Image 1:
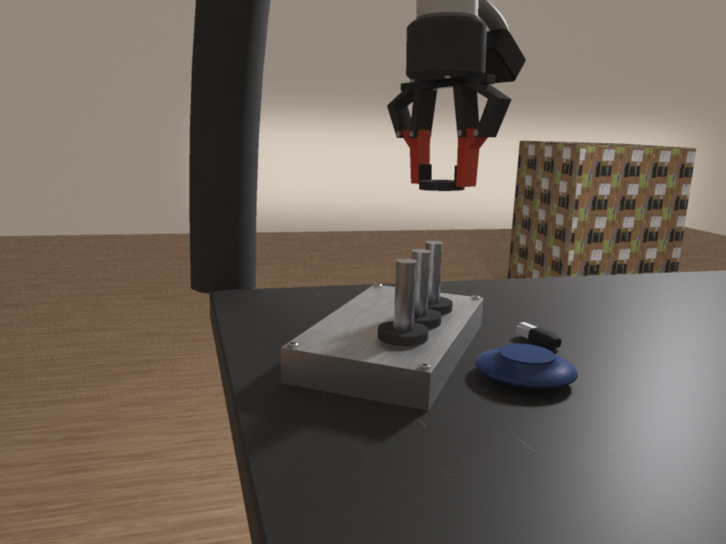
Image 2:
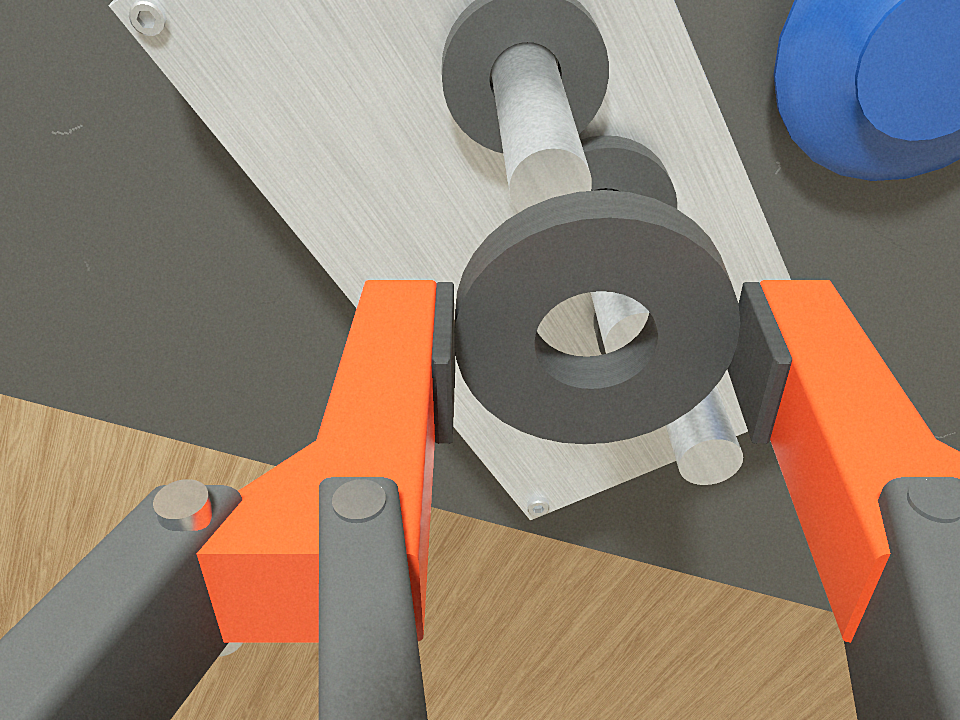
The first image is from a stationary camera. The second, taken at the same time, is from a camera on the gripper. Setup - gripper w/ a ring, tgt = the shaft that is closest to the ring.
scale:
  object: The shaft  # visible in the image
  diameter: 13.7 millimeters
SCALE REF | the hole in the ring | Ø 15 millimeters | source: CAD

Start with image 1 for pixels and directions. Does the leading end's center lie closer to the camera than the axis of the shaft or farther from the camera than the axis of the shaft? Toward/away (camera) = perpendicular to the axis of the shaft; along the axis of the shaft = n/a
farther
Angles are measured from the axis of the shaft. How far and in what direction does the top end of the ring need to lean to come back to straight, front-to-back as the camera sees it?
2° toward the camera
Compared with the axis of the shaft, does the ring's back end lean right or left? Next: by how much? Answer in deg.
2° left
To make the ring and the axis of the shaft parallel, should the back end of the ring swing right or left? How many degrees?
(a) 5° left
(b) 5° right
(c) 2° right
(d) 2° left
c
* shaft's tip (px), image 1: (434, 242)
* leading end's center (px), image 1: (441, 189)
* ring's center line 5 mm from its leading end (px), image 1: (441, 182)
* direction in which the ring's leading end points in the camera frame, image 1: [0.00, 0.98, 0.20]
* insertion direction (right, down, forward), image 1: [-0.03, 0.97, 0.23]
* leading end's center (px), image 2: (590, 310)
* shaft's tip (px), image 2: (550, 186)
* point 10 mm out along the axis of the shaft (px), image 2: (557, 217)
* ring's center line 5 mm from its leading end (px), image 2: (594, 334)
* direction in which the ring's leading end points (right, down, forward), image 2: [0.00, -0.63, 0.78]
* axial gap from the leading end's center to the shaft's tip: 0.0408 m
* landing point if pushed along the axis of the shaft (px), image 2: (554, 164)
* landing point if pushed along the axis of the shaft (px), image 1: (438, 242)
